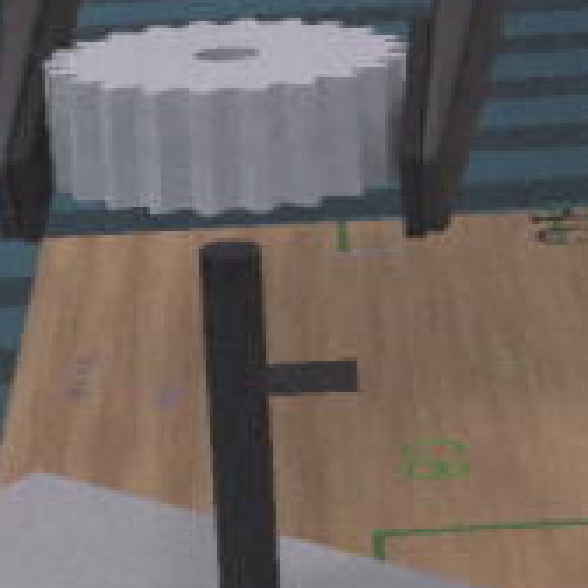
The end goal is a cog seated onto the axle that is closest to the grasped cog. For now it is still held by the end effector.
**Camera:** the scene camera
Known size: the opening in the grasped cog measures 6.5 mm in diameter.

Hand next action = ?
Swing the cog's top 3° toward the viewer, pivoting on its leading end. Shift the cog 1 mm to the left and 1 mm away from the viewer. Then guide it straight on.
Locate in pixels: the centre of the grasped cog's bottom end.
(232, 168)
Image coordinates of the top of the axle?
(229, 249)
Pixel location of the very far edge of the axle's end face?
(229, 239)
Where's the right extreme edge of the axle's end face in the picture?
(261, 247)
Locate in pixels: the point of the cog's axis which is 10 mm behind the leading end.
(227, 68)
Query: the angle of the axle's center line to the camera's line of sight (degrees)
72
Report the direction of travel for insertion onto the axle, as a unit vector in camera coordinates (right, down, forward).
[0.05, 0.97, 0.23]
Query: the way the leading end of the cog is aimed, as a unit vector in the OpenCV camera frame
[0.04, 0.98, 0.17]
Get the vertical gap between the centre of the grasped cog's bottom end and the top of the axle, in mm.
9
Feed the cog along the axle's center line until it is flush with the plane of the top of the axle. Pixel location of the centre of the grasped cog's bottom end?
(237, 253)
